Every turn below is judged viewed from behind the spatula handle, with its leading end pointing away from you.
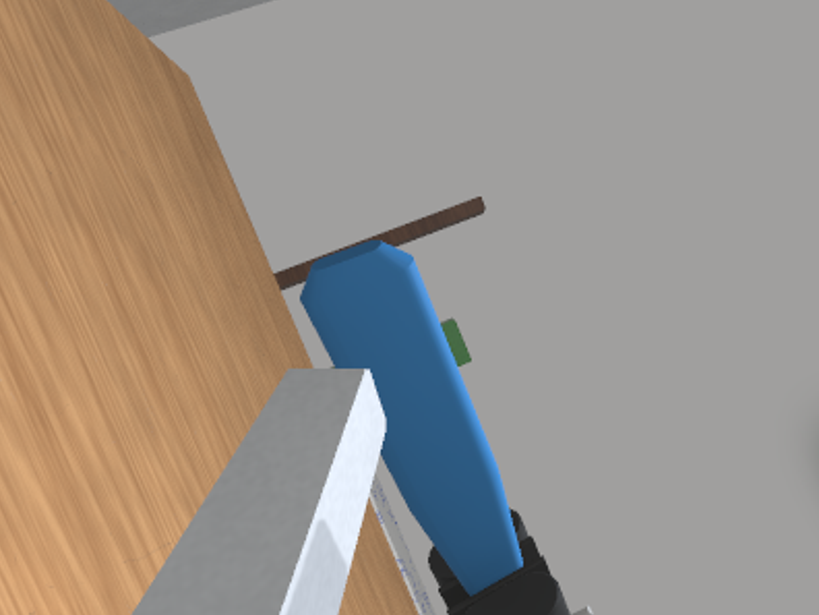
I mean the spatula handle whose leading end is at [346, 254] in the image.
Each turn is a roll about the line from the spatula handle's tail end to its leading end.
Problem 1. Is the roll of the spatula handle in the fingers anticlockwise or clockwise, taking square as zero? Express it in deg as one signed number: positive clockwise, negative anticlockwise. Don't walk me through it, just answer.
-5
